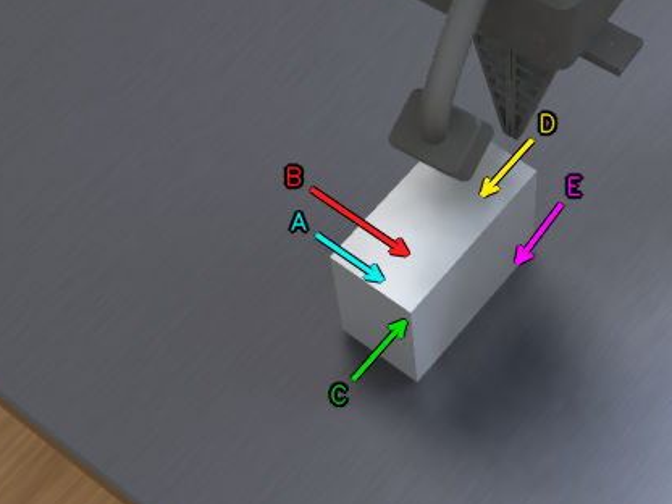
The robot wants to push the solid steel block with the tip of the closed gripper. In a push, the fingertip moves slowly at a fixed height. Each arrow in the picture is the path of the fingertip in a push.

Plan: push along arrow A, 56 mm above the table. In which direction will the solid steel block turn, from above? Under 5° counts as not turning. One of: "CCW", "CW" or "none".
CCW
